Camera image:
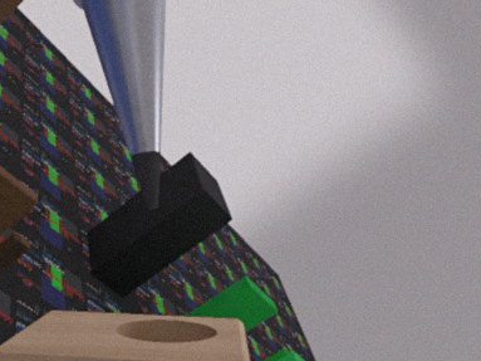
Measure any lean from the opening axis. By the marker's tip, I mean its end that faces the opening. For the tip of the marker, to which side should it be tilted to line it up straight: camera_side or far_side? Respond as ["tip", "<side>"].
["tip", "far_side"]
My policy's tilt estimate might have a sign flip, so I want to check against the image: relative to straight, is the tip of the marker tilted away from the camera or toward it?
The tip is tilted toward the camera.
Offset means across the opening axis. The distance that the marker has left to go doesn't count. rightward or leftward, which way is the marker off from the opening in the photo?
leftward
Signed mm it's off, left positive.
2.9 mm
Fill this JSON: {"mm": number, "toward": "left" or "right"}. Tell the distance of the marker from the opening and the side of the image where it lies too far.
{"mm": 2.9, "toward": "left"}
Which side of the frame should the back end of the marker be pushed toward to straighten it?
Right
